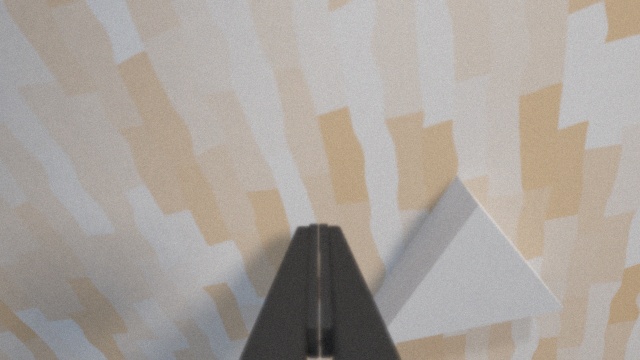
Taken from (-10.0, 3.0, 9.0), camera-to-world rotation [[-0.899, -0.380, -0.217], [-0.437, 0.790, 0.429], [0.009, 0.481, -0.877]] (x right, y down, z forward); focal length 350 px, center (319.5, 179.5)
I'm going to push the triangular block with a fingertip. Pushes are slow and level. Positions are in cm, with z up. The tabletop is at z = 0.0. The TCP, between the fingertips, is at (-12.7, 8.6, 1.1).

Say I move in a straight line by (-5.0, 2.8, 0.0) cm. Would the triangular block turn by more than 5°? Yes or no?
Yes

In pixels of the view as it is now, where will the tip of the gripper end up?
(413, 344)

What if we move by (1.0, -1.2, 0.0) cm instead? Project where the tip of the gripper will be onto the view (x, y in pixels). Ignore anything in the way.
(303, 190)
